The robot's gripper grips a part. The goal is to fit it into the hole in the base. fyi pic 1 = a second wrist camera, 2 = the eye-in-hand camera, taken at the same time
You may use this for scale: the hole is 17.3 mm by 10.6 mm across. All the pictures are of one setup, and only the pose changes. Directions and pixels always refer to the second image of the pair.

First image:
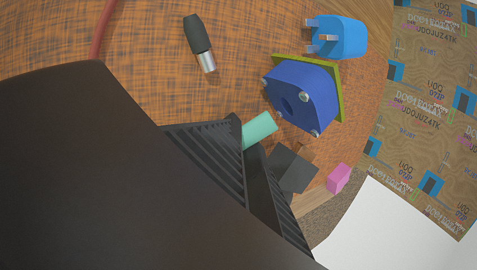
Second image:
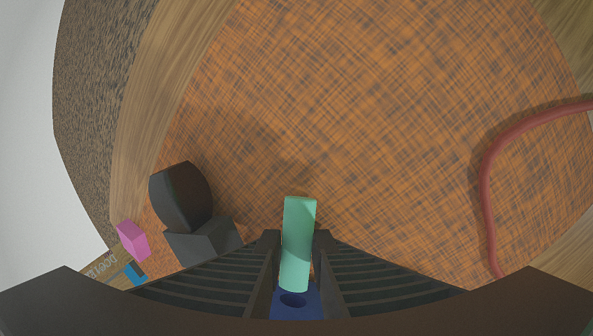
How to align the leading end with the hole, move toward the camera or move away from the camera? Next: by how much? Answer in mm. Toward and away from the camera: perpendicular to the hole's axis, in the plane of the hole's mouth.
0.0 mm

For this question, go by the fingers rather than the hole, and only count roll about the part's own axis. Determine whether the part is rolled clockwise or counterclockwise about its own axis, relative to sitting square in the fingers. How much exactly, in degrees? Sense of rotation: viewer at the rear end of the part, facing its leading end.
18 degrees clockwise
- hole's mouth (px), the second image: (292, 300)

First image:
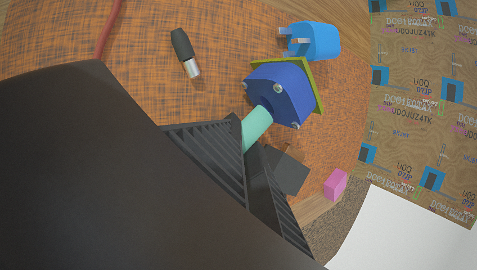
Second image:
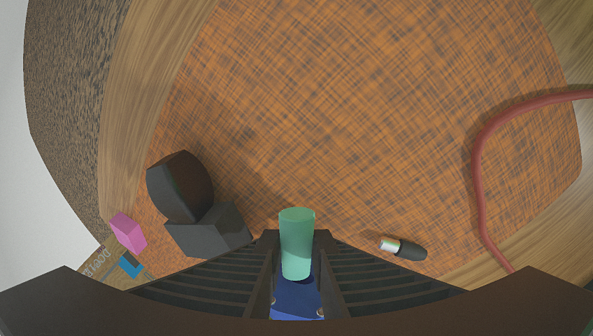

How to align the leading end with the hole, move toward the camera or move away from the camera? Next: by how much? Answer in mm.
1.0 mm away

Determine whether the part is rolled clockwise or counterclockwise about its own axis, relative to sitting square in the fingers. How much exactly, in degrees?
4 degrees counterclockwise
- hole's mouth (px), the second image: (301, 277)

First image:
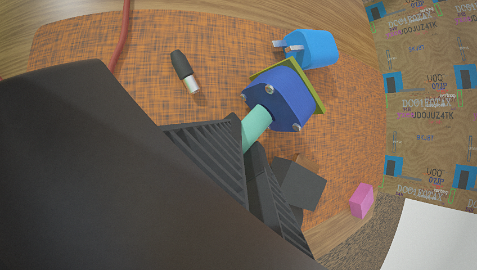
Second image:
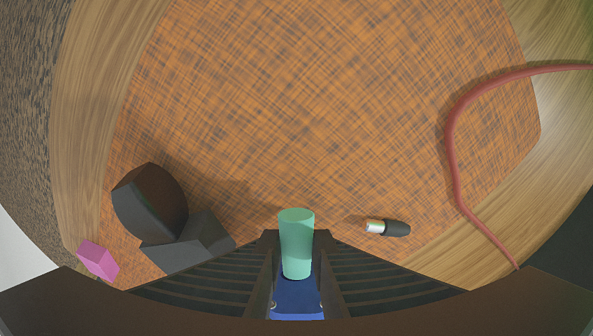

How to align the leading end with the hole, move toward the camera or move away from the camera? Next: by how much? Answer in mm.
0.4 mm away

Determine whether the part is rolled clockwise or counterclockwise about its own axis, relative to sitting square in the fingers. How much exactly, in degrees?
0 degrees
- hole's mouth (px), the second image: (294, 274)
